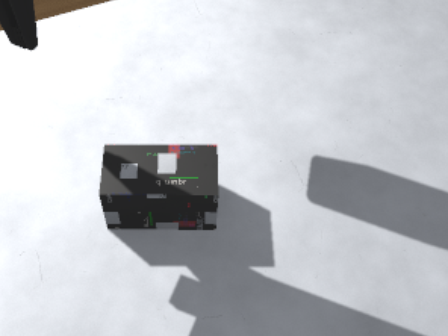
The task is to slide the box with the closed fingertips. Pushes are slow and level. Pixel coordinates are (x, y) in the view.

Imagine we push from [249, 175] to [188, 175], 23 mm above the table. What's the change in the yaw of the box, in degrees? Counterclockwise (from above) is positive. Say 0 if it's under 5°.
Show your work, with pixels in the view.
In the view, it goes mostly left.
The center of mass is at [161, 187].
The push's line passes above the center of mass.
Pushing left, above the center of mass, turns it counterclockwise.
Answer: 15
